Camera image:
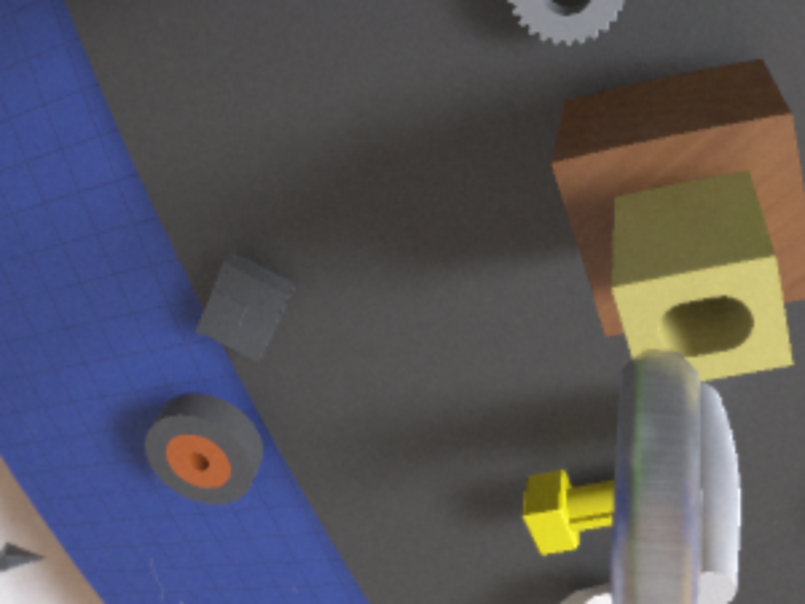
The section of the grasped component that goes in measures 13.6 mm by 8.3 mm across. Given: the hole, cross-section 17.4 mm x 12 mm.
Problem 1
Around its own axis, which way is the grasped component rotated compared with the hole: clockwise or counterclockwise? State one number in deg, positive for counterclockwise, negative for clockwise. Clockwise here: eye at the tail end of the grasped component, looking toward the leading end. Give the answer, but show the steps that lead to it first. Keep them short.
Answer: Across its leading end, its midline runs from (637, 357) to (684, 361)
Matched to the hole, that would run from (638, 362) to (683, 356)
So it's rolled about 18° clockwise
Answer: -18

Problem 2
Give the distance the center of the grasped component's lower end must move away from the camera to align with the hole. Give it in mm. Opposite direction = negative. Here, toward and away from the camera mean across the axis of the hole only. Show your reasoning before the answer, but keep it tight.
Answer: Leading end at (660, 359), hole at (705, 327)
Gap along the axis ≈ 7.4 mm
Pushed straight in, it lands at (659, 336)
Its miss has a component of 5.1 px away from the camera
Scale that way ≈ 4.61 px/mm
Offset = 5.1 / 4.61 = 1.1 mm
Answer: -1.1

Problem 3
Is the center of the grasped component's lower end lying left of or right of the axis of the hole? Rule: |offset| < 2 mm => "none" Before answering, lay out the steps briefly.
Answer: Leading end at (660, 359), hole at (705, 327)
Gap along the axis ≈ 7.4 mm
Pushed straight in, it lands at (659, 336)
Its miss has a component of 46.9 px left
Scale that way ≈ 5.53 px/mm
Offset = 46.9 / 5.53 = 8.5 mm
Answer: Left

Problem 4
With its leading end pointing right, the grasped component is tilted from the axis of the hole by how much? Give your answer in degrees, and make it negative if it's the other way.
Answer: 4

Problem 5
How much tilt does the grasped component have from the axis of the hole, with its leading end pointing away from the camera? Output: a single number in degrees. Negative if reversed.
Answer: -13

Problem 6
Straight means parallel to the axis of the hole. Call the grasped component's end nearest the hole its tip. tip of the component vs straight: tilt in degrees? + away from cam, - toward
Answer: -13°

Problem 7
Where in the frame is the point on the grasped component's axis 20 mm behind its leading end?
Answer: (658, 453)

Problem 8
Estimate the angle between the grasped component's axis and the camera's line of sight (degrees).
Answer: 49

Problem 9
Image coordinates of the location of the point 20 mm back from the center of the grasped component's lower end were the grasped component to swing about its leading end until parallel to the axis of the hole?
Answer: (664, 432)

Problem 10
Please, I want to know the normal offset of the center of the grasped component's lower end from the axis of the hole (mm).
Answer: 8.5
